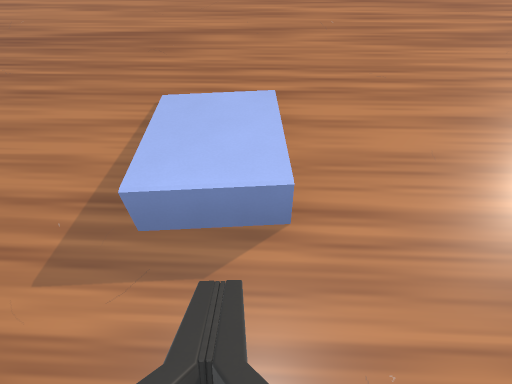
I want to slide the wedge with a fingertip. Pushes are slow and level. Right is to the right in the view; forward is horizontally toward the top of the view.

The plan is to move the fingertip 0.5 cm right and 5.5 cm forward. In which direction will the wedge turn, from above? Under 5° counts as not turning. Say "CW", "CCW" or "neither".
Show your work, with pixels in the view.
The push goes from [222, 318] to [245, 165].
In the view, it goes mostly up.
The center of mass is at [214, 156]. Projected to the push's height, it's at [212, 143].
The push's line passes right of the center of mass.
Pushing up, right of the center of mass, turns it counterclockwise.
Answer: CCW

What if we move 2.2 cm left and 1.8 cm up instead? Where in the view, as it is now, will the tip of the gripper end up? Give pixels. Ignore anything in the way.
[118, 291]

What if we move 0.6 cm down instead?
[224, 325]

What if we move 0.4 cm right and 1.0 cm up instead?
[233, 304]
